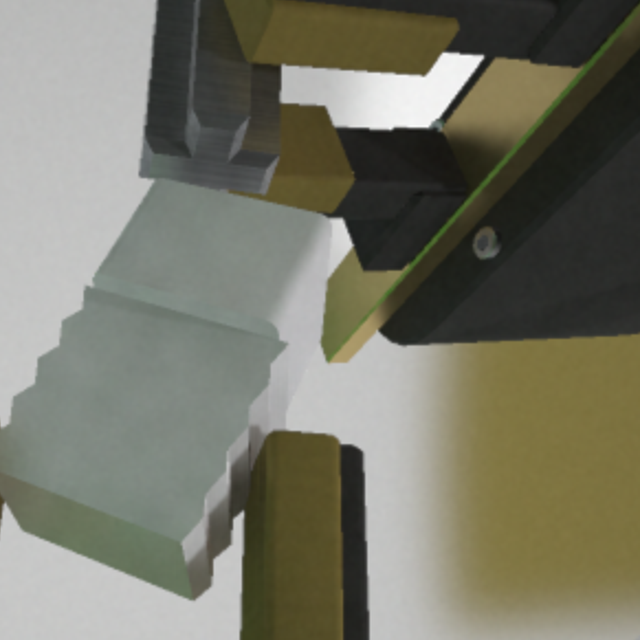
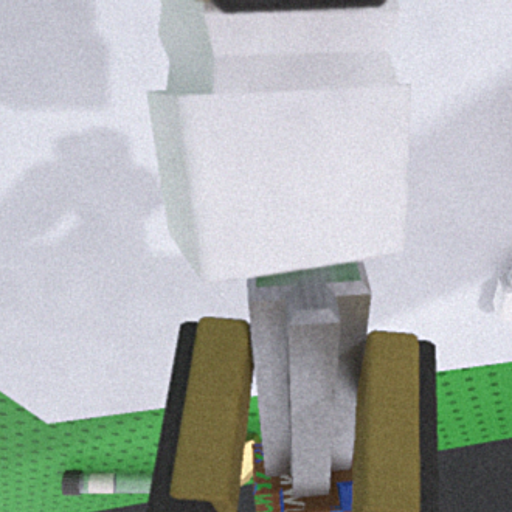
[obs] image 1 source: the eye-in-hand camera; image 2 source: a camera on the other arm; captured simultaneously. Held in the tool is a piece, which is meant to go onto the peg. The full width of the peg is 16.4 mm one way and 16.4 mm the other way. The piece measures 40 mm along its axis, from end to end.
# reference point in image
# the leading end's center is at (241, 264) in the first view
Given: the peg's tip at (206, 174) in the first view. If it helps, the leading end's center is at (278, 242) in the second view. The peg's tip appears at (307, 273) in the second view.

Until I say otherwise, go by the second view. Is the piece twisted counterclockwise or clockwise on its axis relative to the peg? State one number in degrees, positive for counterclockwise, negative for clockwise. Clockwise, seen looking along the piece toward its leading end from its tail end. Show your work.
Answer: Across its leading end, its midline runs from (182, 255) to (364, 230)
Matched to the peg, that would run from (181, 248) to (372, 236)
So it's rolled about 16° counterclockwise
=> 16
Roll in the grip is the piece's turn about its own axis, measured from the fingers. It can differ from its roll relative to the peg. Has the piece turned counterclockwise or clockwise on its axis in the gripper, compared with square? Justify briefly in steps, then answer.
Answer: Across its leading end, its midline runs from (182, 255) to (364, 230)
Square in the fingers, that would run from (180, 250) to (371, 234)
So it's rolled about 12° counterclockwise
=> Counterclockwise
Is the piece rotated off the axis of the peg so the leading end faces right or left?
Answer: Right
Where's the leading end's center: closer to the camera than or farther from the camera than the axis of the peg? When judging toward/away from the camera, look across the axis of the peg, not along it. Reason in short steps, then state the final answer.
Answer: The second view: leading end at (278, 242), peg at (307, 273)
The first view: leading end at (241, 264), peg at (206, 174)
Let g be the gap along the axis, d the offset away from the second view's camera, and s the offset to the right in the second view
s ≈ -3.5 mm
In the second view it looks 3.5 mm out along the axis: 0.77 g + 0.64 d + 0.02 s = 3.5
In the first view it looks 4.9 mm across the axis (right is positive): -0.97 d + 0.22 s = 4.9
Solving: g = 9.5 mm, d = -5.8 mm
=> Closer
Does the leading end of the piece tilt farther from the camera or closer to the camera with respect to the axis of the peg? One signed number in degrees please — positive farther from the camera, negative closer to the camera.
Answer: -22
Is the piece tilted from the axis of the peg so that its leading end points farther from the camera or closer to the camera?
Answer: Closer
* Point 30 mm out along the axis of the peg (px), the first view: (194, 387)
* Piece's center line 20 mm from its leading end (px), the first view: (172, 389)
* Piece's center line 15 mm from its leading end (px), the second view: (268, 95)
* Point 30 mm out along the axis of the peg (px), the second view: (309, 22)
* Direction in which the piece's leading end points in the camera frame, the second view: [0.03, 0.88, 0.47]
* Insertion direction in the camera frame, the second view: [-0.02, 0.65, 0.76]
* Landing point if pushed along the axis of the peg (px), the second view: (281, 304)
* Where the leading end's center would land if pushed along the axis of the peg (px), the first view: (243, 203)
